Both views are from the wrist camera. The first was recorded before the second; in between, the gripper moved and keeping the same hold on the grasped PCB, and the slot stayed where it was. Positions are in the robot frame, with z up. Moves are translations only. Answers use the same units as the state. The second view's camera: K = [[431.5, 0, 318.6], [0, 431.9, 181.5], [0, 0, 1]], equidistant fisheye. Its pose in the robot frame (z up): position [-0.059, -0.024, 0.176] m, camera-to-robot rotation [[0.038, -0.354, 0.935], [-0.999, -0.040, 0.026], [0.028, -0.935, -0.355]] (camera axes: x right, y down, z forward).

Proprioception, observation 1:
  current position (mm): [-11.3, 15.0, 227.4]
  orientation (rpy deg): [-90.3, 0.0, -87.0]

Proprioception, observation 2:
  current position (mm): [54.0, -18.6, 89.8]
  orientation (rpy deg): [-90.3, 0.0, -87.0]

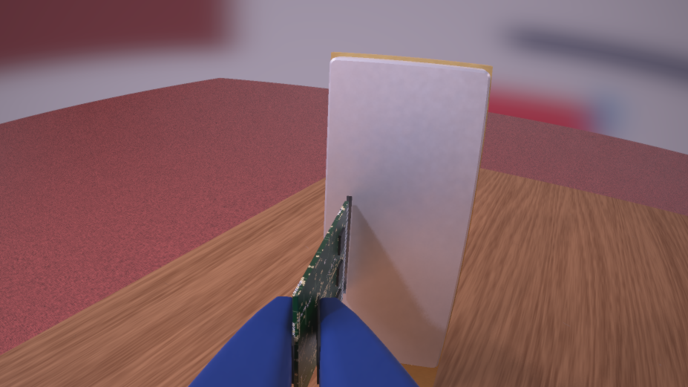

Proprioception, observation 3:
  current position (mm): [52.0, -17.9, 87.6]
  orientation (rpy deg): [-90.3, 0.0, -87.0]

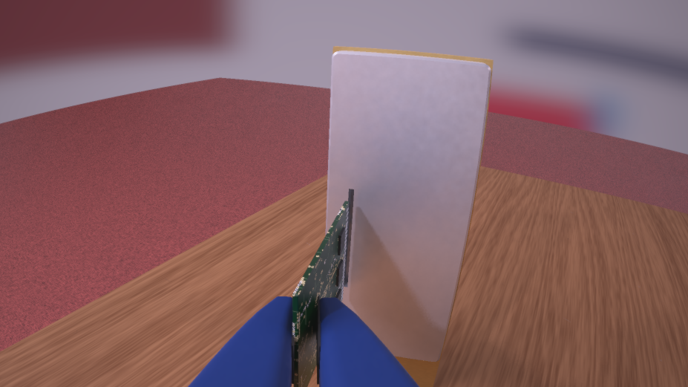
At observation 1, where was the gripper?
[-11.3, 15.0, 227.4]
